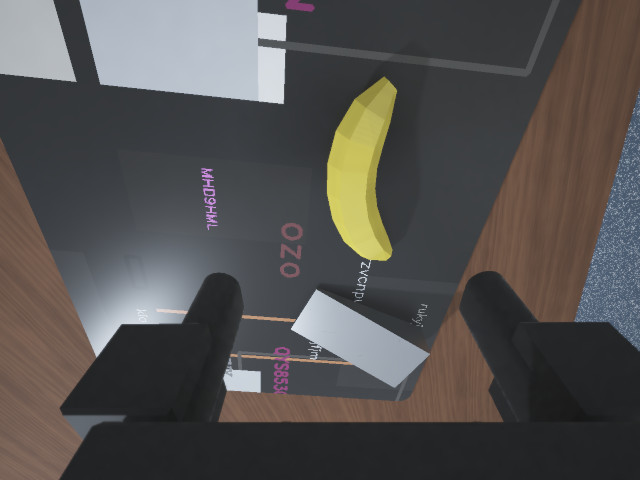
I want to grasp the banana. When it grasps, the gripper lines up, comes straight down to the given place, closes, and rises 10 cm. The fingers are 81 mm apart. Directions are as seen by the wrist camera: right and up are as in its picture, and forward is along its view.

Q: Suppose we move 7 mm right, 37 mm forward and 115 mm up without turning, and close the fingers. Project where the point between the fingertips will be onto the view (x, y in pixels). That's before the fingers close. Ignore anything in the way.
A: [358, 48]

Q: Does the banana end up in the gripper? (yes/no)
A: no

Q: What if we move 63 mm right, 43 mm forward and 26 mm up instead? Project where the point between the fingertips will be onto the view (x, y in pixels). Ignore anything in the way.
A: [465, 228]

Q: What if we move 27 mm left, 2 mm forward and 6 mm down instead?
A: [278, 310]

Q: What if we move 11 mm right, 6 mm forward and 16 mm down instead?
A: [378, 333]

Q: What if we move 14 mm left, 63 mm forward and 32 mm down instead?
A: [315, 330]
